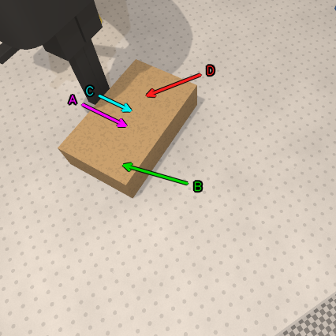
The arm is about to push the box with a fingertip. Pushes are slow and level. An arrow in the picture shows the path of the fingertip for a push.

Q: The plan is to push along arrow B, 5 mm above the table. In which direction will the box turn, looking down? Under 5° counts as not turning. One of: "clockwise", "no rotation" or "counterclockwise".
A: clockwise
